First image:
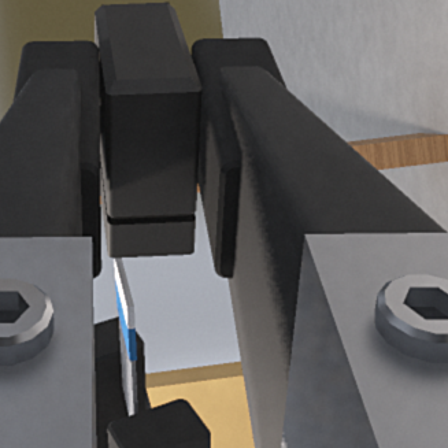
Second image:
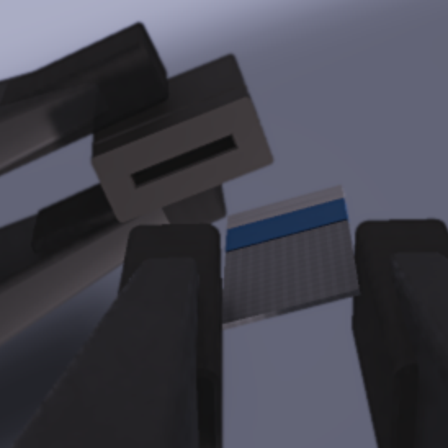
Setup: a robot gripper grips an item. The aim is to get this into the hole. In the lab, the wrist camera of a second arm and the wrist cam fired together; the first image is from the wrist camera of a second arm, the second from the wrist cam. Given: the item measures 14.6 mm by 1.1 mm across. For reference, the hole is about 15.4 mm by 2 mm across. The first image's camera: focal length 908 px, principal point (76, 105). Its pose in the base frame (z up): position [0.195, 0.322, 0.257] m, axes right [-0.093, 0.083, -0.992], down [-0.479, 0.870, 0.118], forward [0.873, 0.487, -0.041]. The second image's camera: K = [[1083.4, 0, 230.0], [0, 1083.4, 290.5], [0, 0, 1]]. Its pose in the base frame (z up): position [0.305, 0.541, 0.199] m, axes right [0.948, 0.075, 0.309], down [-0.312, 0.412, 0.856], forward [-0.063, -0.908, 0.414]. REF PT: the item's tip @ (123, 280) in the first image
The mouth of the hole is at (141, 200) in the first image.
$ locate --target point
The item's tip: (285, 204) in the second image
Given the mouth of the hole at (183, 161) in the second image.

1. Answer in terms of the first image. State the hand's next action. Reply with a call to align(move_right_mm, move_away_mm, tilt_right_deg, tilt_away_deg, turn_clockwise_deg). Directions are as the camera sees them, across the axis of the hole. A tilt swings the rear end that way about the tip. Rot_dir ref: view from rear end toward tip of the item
align(2.5, -11.4, -3, 6, -3)

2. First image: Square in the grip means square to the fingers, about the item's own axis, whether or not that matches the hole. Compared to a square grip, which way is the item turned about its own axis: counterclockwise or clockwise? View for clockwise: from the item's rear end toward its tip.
Counterclockwise

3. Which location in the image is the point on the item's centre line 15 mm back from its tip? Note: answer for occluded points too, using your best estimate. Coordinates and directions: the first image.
(127, 357)

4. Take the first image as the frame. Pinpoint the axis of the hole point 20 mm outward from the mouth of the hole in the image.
(140, 313)

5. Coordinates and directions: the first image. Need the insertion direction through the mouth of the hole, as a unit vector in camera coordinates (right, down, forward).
[-0.02, -0.88, -0.48]

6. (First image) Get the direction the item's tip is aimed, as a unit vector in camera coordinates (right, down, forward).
[-0.06, -0.92, -0.38]

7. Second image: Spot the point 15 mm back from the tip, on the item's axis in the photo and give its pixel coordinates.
(287, 258)

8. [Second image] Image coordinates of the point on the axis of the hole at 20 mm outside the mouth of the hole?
(191, 217)

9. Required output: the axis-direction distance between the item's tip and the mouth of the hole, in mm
23

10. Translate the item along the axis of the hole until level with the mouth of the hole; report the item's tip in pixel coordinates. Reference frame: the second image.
(262, 139)

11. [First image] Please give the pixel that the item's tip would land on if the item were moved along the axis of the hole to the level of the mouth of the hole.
(123, 154)

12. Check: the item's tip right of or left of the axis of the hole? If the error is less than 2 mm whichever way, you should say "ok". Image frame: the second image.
Right

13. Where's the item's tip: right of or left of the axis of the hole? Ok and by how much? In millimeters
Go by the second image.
12 mm right

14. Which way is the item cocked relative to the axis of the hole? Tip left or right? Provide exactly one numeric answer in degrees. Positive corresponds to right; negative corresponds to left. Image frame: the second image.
+7

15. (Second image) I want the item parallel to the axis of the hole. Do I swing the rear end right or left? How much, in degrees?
7 deg right
